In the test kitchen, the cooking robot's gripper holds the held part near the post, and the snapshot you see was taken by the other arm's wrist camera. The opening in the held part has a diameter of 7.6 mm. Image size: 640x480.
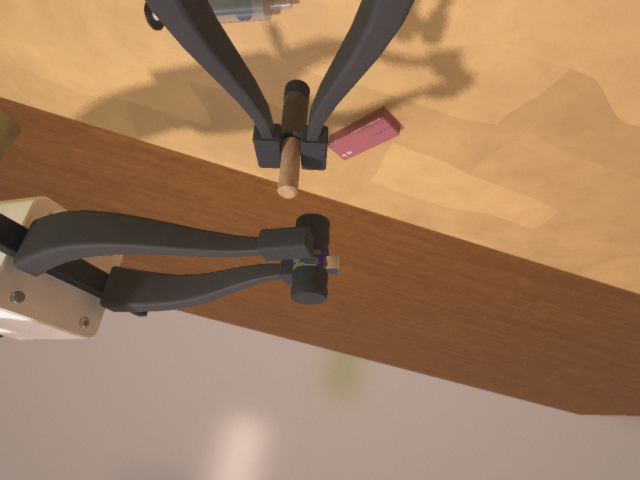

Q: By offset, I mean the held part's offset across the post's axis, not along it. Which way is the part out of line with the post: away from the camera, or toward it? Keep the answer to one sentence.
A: It is out of line away from the camera.

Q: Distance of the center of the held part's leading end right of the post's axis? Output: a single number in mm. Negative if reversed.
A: 10

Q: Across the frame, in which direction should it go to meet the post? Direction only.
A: left

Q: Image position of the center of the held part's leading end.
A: [312, 222]

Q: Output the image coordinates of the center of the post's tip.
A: [287, 193]

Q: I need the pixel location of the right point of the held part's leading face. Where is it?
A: [329, 223]

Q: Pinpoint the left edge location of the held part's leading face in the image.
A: [296, 220]

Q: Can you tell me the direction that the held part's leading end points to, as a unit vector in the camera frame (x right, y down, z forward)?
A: [0.04, -0.88, 0.48]

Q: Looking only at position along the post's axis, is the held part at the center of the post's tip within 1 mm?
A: Yes

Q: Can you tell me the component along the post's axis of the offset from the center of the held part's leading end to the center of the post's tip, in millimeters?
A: 1 mm

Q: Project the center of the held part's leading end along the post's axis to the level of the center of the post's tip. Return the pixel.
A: [313, 220]
